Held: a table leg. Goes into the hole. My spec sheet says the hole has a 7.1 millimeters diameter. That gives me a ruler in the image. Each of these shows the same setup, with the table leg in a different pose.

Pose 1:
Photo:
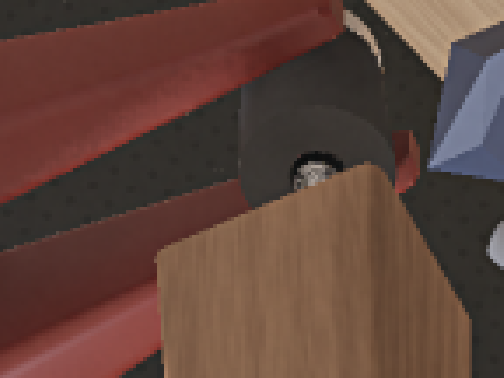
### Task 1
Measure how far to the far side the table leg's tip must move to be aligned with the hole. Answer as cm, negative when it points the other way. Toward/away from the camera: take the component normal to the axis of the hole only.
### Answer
0.00
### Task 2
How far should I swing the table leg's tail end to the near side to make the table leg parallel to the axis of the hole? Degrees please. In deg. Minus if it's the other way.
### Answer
+1

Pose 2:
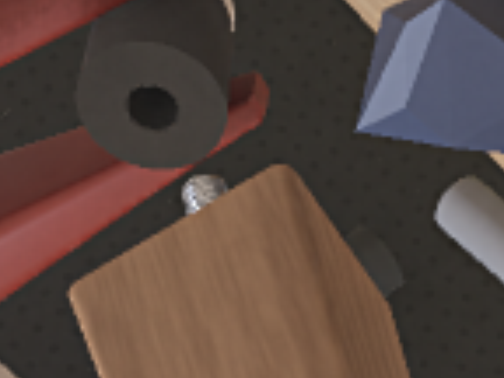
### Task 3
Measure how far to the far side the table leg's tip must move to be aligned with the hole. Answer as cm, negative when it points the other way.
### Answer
+0.30

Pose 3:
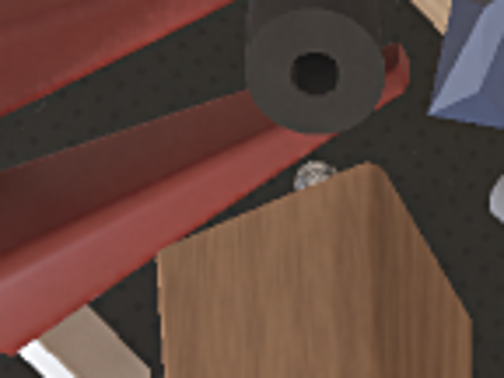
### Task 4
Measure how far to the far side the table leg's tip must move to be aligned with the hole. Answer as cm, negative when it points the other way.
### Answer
0.00
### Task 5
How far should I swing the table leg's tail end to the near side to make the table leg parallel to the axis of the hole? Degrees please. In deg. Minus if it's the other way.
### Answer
0

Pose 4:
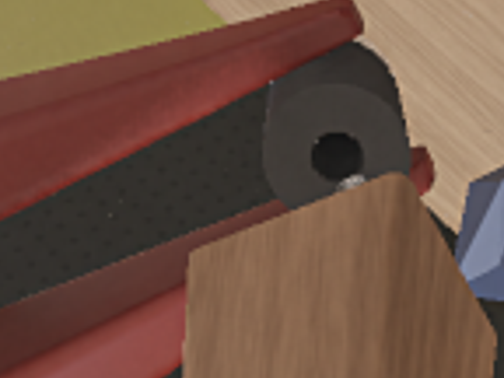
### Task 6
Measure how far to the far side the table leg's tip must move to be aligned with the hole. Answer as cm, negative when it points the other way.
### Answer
-0.19
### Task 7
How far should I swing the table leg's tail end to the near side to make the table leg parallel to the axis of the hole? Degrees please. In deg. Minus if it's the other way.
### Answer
+11

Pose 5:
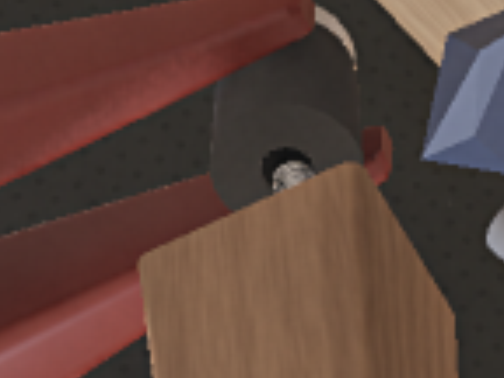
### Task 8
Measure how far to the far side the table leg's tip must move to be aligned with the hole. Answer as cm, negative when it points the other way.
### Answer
+0.20

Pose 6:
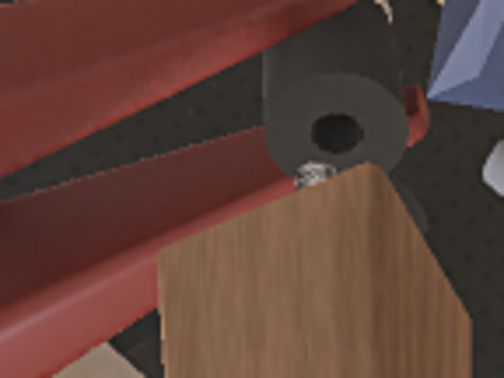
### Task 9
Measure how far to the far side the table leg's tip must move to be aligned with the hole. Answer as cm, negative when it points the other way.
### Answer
+0.45
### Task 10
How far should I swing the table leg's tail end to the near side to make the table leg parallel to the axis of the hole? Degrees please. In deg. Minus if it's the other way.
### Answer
-4

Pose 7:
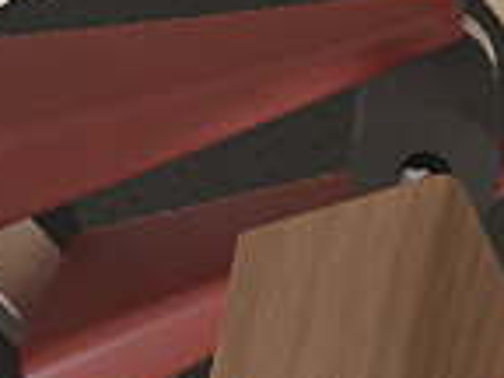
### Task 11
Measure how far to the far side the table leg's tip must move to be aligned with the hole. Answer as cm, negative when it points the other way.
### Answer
+0.09
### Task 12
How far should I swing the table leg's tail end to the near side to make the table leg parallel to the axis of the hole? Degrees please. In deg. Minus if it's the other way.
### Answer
0

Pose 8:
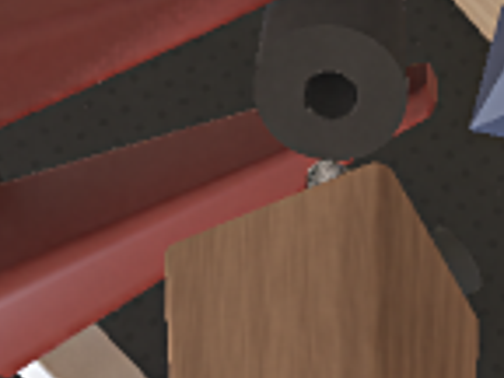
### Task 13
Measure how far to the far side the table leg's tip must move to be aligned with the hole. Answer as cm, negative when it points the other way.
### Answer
-0.49
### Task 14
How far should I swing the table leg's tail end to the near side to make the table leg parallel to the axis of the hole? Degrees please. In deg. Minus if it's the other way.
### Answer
0
